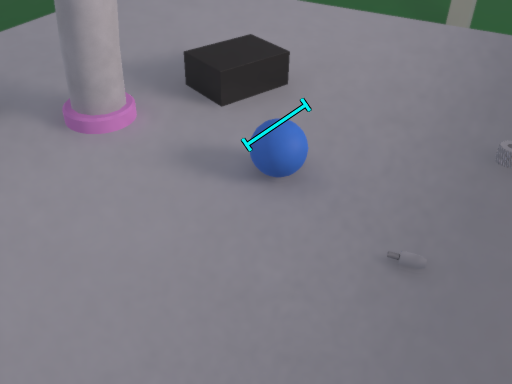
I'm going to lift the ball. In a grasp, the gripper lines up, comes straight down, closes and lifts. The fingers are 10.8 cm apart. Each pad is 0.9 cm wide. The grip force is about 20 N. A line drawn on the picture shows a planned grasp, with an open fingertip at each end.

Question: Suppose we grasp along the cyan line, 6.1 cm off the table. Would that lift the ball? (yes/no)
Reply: no
